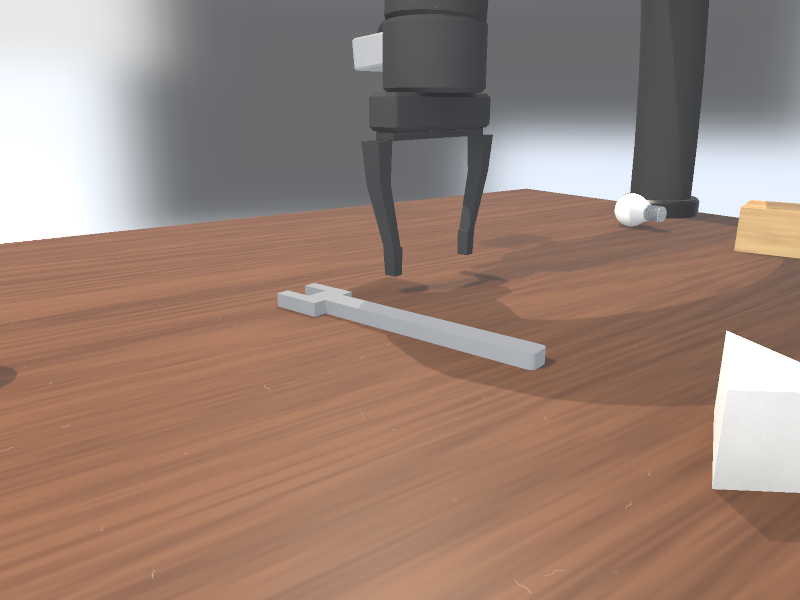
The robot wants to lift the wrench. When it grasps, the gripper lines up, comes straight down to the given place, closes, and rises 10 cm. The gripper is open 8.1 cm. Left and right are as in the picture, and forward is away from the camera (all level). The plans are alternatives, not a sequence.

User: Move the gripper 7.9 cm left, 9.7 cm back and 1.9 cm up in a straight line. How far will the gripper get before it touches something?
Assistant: All the way

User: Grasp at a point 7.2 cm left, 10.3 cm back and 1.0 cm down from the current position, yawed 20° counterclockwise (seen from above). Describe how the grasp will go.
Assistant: A finger hits the wrench on the way in.

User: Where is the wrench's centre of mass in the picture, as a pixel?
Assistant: (390, 318)

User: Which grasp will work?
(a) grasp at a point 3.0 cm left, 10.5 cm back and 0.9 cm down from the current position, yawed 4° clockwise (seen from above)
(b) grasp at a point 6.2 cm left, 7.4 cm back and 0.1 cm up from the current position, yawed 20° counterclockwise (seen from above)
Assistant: (a)

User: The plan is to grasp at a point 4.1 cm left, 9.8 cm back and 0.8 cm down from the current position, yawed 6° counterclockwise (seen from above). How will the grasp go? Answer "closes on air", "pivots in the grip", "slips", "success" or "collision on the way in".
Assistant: success

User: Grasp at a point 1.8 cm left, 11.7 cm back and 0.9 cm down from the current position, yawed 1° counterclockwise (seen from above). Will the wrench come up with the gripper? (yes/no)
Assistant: yes

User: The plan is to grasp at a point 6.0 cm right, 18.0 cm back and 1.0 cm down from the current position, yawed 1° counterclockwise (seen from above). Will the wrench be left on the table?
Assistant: Yes.

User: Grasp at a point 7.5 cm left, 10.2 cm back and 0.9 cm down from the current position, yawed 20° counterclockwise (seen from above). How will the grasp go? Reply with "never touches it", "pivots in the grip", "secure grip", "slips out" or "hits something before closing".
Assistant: hits something before closing

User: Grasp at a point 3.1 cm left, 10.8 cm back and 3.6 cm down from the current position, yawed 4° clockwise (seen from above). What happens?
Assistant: A finger hits the table on the way in.
